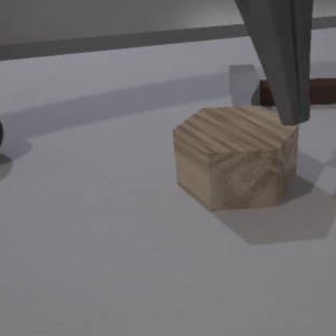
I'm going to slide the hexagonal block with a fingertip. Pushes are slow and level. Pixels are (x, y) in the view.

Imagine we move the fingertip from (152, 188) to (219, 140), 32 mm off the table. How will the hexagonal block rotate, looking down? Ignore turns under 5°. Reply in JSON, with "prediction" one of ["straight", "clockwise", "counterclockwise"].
{"prediction": "clockwise"}
